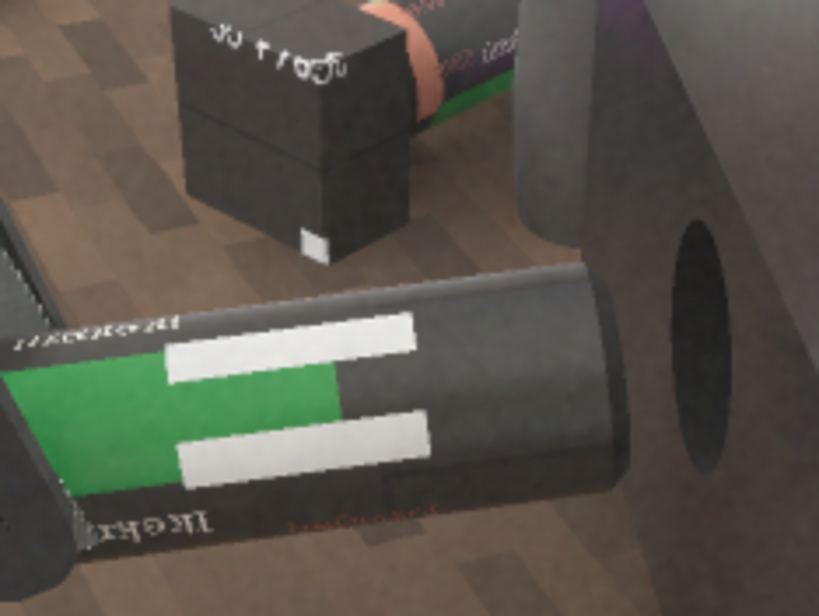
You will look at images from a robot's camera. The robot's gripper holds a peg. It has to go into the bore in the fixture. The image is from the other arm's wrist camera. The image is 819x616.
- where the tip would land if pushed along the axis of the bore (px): (716, 369)
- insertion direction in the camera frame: [0.99, -0.08, 0.14]
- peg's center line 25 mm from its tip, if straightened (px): (370, 388)
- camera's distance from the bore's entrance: 20.9 cm
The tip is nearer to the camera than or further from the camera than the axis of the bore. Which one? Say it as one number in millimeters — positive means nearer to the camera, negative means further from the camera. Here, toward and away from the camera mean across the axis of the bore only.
+7
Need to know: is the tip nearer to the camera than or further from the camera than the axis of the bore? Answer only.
nearer
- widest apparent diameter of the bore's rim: 256 px
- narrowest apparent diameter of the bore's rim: 60 px
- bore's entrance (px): (699, 348)
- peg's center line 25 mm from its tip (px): (372, 408)
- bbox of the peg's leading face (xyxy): [600, 280, 630, 469]
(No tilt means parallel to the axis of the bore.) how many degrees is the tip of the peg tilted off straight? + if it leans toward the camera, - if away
+5.4°
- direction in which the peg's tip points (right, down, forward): [0.99, -0.14, 0.03]
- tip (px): (615, 375)
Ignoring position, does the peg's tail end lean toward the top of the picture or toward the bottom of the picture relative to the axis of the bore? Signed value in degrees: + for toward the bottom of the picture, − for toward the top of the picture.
+4.5
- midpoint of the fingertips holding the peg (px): (40, 490)
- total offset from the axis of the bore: 7 mm
